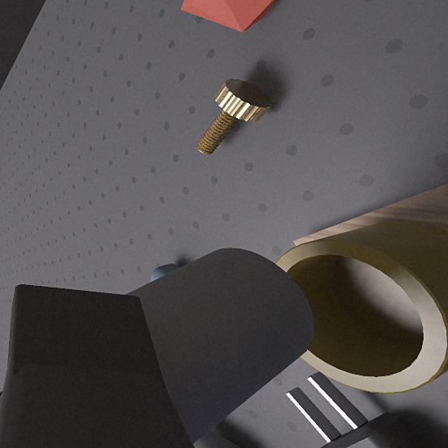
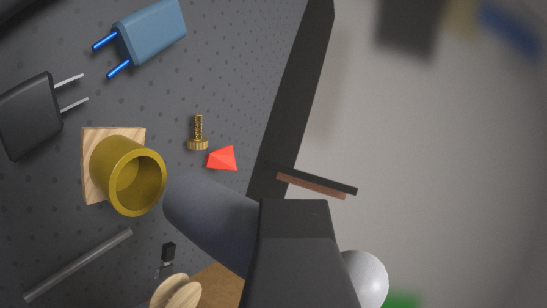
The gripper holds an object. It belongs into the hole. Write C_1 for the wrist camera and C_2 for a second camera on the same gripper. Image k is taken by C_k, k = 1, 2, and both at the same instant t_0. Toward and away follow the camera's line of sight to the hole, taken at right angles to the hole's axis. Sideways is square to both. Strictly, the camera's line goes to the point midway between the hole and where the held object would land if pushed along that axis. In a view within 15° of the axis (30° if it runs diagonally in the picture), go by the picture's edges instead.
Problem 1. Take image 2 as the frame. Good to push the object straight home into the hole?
No. Tilt the object's rear end 5° toward the top of the picture and 7° further from the camera, pivoting on its leading end. Move the object 6.3 mm toward the bottom of the picture and 6.8 mm nearer to the camera. Then push it straight in.
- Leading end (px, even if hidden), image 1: (247, 303)
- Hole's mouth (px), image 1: (340, 313)
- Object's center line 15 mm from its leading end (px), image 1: (206, 328)
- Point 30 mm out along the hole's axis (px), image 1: (261, 346)
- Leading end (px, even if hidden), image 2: (186, 198)
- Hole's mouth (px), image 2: (140, 184)
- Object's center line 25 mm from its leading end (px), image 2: (224, 224)
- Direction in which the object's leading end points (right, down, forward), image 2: [-0.85, -0.28, 0.45]
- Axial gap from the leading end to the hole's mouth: 26.9 mm
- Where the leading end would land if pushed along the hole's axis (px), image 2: (153, 179)
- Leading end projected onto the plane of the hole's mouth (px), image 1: (316, 280)

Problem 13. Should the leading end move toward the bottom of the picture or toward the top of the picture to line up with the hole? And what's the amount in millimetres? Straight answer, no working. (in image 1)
9.3 mm down
